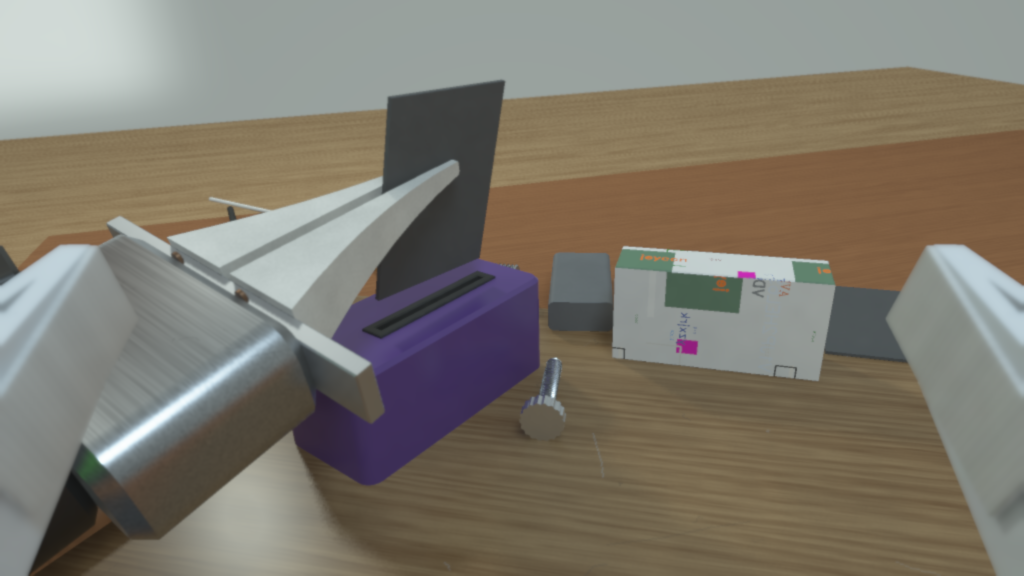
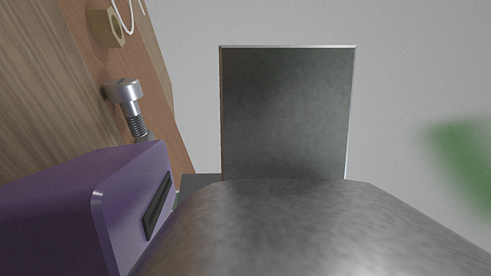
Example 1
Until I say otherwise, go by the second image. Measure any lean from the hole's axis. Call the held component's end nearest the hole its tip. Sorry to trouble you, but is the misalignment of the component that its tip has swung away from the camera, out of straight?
No

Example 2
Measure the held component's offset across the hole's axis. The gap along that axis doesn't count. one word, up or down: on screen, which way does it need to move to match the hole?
down

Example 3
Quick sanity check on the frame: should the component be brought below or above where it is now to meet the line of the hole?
Below

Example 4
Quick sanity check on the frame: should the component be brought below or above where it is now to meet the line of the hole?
Below

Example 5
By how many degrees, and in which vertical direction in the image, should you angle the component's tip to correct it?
10° down

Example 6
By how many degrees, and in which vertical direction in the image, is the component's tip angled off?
10° up

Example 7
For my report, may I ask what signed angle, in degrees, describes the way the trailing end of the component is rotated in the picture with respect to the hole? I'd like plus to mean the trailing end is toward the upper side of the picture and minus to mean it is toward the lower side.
-10°
